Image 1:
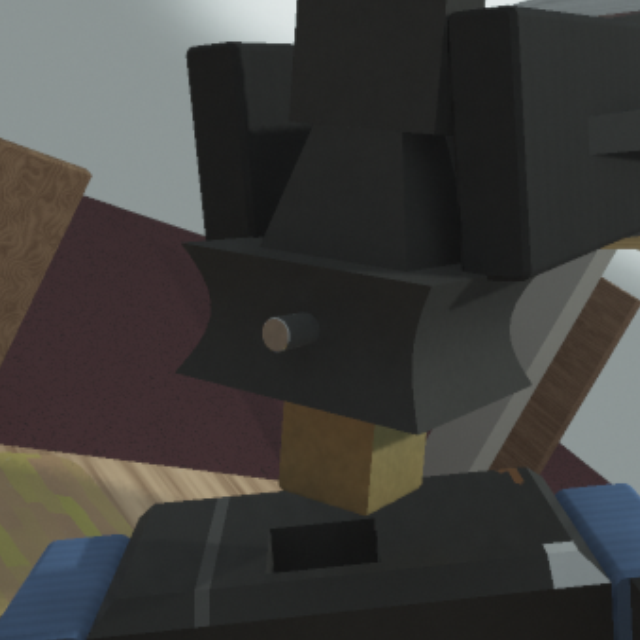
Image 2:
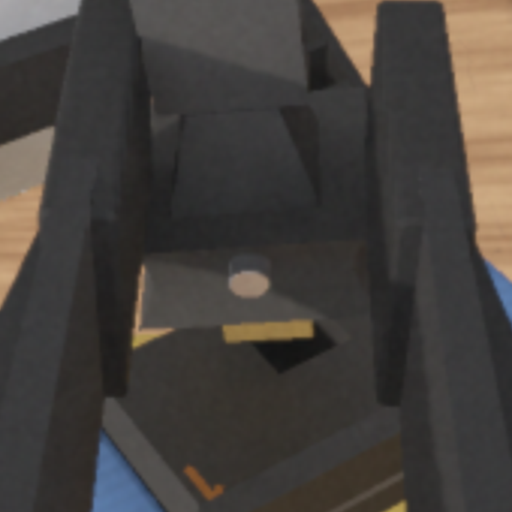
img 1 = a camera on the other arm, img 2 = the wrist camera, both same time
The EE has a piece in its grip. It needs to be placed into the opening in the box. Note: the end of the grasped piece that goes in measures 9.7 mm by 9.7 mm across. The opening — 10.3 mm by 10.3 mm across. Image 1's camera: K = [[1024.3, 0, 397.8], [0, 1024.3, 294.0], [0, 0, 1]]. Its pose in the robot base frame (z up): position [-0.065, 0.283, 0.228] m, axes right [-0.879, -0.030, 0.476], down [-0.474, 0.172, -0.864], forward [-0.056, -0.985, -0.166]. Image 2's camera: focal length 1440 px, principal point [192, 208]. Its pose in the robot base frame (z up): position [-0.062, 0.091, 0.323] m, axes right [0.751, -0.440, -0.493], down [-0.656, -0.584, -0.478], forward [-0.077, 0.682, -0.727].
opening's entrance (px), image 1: [322, 544]
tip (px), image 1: [350, 489]
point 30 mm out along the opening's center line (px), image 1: [293, 227]
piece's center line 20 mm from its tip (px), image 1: [368, 278]
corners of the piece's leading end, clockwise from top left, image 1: [281, 489], [337, 465], [417, 488], [365, 516]
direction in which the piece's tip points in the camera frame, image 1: [-0.08, 0.98, 0.16]
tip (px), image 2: [269, 307]
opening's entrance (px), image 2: [290, 329]
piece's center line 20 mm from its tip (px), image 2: [248, 183]
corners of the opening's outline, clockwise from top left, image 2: [228, 319], [300, 286], [352, 338], [279, 374]
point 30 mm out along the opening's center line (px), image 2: [300, 124]
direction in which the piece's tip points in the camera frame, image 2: [0.15, 0.69, 0.71]
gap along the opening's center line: 5.1 mm
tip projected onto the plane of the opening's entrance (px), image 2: [268, 339]
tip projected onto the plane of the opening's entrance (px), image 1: [355, 541]
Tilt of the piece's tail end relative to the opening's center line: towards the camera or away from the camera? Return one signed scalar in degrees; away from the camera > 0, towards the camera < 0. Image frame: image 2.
-5.2
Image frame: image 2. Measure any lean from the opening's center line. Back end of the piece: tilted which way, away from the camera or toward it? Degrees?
Toward the camera, 5.2°
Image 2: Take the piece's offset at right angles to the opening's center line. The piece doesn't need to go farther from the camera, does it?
Yes, it does.
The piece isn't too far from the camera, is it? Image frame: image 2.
No, it isn't.
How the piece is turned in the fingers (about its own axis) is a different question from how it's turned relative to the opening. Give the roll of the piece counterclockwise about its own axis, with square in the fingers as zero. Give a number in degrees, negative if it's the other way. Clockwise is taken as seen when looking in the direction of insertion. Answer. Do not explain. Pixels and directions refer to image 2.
+0.3
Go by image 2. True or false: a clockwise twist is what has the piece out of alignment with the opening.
True
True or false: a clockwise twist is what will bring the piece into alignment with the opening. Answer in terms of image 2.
False
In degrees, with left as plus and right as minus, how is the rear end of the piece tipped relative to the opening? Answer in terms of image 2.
+7.4°
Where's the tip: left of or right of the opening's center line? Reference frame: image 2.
left
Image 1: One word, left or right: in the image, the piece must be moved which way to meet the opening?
left
